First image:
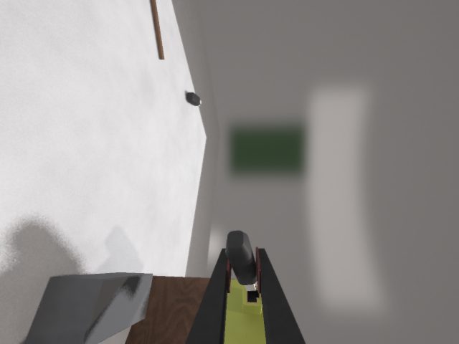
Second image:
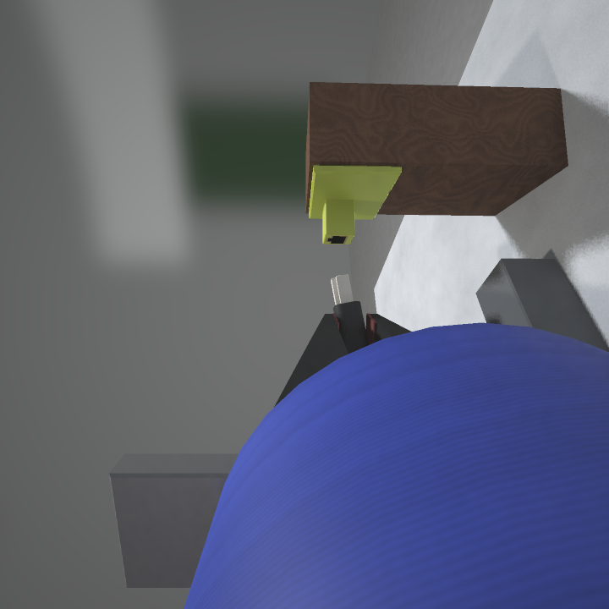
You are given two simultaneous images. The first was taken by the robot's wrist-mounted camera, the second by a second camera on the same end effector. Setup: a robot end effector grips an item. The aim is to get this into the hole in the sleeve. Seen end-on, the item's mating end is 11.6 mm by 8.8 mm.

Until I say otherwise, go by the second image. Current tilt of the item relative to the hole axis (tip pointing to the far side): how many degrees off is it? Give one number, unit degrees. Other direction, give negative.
-1.3
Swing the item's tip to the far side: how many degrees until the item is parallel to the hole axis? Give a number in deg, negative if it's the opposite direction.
1.3
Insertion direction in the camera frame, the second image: [0.00, -0.99, 0.12]
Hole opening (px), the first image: (251, 293)
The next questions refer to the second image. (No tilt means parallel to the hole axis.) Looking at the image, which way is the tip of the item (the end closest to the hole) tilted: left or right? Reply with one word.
left
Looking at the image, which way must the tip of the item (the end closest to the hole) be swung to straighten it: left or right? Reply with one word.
right
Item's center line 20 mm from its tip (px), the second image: (347, 313)
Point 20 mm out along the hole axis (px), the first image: (252, 282)
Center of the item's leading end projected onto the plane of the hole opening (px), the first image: (250, 293)
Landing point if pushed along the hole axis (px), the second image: (340, 239)
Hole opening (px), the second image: (338, 239)
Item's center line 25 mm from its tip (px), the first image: (244, 265)
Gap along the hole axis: 21 mm
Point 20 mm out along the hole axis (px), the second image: (338, 275)
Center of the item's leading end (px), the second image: (341, 277)
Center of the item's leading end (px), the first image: (250, 282)
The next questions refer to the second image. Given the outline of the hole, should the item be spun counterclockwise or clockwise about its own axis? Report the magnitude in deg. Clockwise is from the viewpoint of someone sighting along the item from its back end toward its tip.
1.9° clockwise
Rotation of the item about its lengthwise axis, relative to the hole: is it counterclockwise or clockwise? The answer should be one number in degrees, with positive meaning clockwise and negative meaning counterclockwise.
-1.9
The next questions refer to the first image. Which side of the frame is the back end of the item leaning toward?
Left
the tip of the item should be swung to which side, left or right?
left
